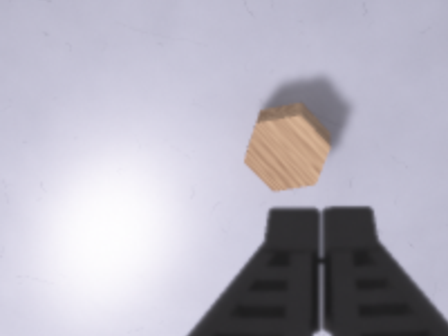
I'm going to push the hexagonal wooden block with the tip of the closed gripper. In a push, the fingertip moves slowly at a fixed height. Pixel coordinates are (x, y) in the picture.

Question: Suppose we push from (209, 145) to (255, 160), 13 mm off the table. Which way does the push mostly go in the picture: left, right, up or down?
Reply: right

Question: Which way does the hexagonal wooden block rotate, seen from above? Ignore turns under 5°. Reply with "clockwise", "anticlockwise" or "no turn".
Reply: anticlockwise
